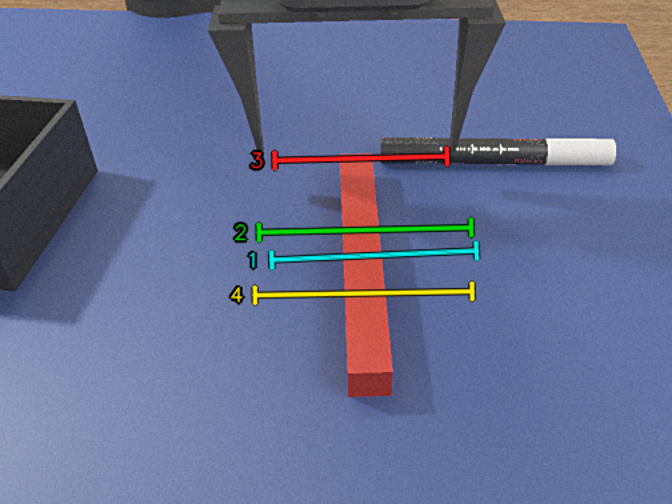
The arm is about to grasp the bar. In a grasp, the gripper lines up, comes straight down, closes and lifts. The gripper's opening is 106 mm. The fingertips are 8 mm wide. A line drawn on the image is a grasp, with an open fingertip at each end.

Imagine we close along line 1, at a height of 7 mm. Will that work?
Yes
